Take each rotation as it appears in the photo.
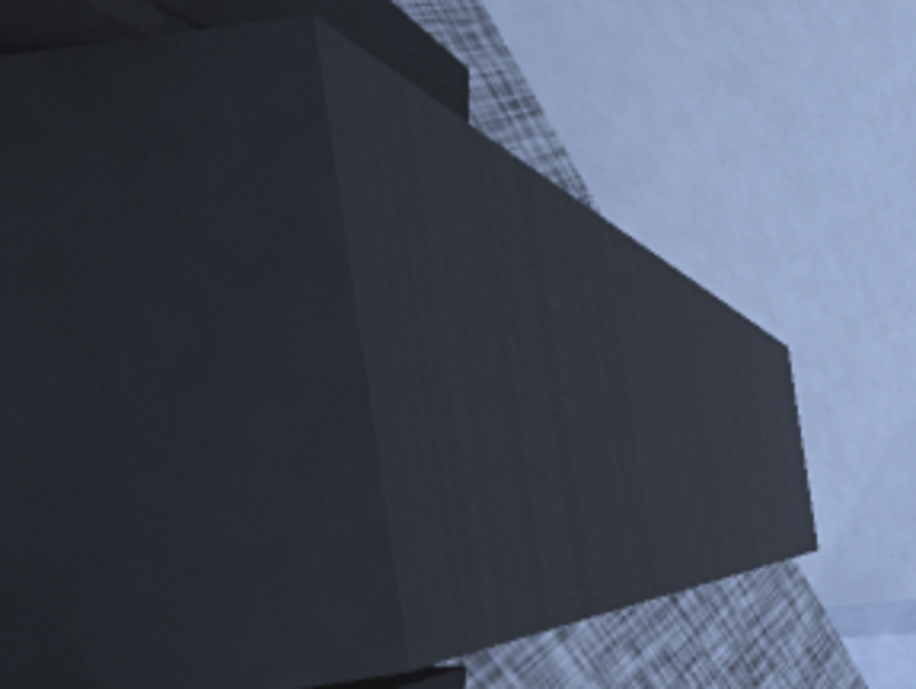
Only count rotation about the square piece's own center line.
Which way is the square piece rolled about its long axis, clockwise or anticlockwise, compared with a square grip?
anticlockwise

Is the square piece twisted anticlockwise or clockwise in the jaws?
anticlockwise
